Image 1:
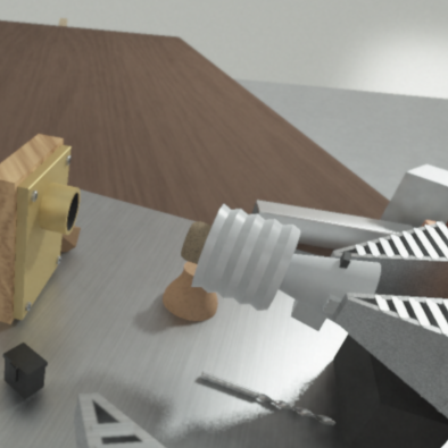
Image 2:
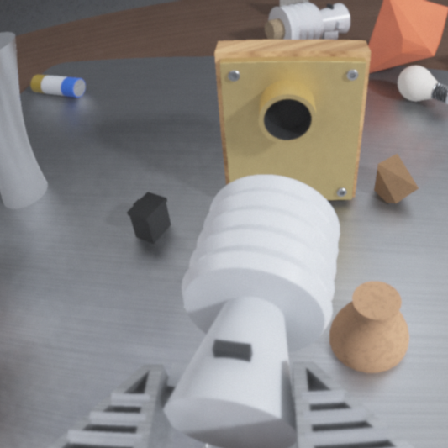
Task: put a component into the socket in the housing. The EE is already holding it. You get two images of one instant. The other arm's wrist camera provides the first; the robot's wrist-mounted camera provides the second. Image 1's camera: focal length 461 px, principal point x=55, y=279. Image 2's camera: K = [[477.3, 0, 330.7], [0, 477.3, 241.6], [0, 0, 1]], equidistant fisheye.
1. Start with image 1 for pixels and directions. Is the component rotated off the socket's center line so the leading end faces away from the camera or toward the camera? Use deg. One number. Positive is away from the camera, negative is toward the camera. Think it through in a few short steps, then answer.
If it were straight, the component would be seen about 91° from end-on
It's seen about 83° from end-on
Its rear end leans 91 - 83 = 8° toward the camera, so its leading end points away from the camera
Answer: +8

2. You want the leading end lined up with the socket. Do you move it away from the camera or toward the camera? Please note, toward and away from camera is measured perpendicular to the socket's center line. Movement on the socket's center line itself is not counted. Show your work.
Image 1: leading end at x=187, y=239, socket at x=73, y=211
Image 2: leading end at x=278, y=206, socket at x=287, y=120
Let g be the gap along the axis, d the offset away from image 1's camera, and s the offset downward in image 1
s ≈ 0.7 mm
In image 1 it looks 52.4 mm out along the axis: 0.97 g + 0.22 d = 52.4
In image 2 it looks -4.1 mm across the axis (right is positive): 0.86 d - 0.51 s = -4.1
Solving: g = 55.0 mm, d = -4.4 mm
Answer: Away

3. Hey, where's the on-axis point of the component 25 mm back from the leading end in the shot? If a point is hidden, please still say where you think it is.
x=244, y=258

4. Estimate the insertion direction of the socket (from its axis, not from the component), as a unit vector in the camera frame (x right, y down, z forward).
[-0.94, -0.25, 0.22]

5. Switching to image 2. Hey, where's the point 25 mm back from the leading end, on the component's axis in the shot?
x=264, y=267

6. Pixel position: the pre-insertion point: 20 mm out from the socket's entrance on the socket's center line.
x=289, y=147

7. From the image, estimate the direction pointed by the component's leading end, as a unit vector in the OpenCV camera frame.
[0.08, -0.70, 0.71]

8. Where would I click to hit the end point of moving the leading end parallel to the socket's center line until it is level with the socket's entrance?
x=276, y=117

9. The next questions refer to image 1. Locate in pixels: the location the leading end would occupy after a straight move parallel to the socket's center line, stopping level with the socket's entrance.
x=70, y=212
